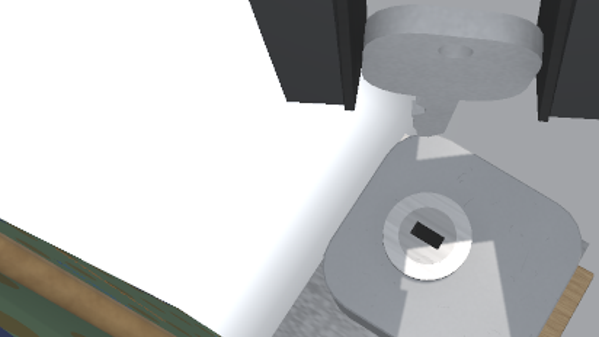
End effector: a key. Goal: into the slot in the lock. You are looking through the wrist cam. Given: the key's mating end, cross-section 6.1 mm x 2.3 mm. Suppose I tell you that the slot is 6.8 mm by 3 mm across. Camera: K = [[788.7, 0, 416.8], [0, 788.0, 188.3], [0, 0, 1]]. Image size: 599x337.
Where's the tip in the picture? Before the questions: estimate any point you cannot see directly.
(423, 129)
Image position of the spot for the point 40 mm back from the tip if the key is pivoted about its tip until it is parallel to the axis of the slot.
(440, 11)
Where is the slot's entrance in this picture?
(427, 235)
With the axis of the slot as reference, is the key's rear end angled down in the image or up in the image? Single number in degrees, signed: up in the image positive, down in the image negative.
-2.8
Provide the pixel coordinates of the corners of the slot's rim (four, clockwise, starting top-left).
(417, 220), (445, 237), (437, 250), (409, 233)
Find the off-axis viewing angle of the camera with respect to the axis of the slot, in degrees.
11.7 degrees
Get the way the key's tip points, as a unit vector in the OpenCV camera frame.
[-0.09, 0.20, 0.97]
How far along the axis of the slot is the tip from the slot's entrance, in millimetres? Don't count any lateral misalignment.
Unclear when looking along the axis: roughly 28 to 45 mm. A look from the side would help.
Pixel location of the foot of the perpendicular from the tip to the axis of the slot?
(441, 184)
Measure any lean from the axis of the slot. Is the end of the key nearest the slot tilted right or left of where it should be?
left
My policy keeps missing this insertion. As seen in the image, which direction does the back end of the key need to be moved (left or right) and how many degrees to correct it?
Left, 3.0 degrees
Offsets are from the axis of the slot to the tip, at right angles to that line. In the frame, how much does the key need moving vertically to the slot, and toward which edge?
9.0 mm, toward the bottom edge
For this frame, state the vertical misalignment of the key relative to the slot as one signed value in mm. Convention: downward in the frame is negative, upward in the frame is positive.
+9.0 mm
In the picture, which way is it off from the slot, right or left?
left
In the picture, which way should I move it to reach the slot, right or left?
right
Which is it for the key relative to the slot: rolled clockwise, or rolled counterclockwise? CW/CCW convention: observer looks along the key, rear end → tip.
counterclockwise
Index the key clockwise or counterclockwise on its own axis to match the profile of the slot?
clockwise
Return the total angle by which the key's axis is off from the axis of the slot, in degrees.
4.1 degrees
